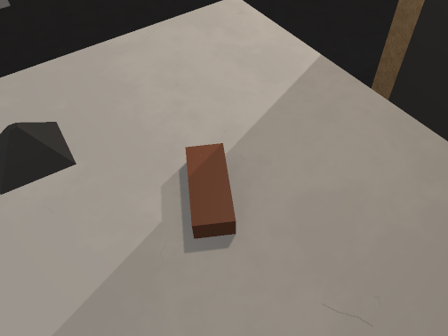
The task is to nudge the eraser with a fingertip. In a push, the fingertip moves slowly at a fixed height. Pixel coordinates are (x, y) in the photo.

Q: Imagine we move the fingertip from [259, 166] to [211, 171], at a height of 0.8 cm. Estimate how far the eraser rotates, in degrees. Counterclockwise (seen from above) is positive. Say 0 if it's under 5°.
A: 31
